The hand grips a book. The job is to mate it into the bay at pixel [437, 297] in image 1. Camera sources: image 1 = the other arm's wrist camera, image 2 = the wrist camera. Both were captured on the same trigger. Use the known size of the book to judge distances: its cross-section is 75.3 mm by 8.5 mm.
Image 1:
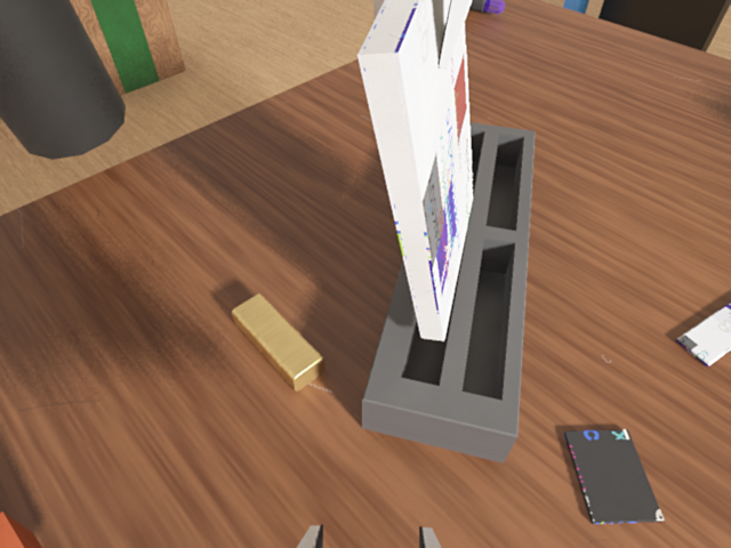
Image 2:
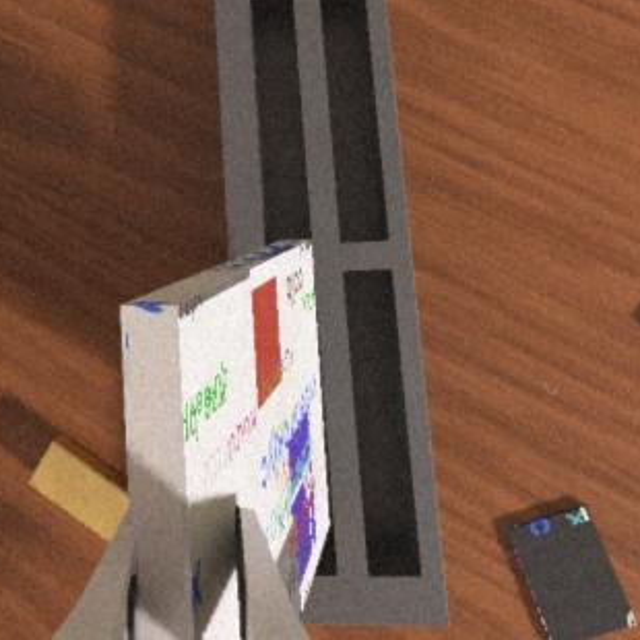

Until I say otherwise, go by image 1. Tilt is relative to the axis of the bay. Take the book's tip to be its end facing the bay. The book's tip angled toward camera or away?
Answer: away
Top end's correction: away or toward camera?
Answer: away
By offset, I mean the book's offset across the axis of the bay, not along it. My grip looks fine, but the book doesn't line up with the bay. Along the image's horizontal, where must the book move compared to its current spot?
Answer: To the left of it.
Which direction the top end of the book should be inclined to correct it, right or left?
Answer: It should be inclined to the right.
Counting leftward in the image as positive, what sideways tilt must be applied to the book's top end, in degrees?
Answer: -10.5°
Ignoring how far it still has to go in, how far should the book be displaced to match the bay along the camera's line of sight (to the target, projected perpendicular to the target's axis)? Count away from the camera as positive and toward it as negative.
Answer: -12 mm
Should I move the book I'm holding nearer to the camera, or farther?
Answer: I should move it nearer.
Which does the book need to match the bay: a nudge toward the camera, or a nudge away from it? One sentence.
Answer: It needs a nudge toward the camera.
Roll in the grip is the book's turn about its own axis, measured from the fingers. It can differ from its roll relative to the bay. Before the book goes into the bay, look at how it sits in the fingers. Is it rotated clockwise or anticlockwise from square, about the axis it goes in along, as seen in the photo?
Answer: It's rotated anticlockwise from square.
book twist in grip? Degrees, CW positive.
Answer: -3.0°
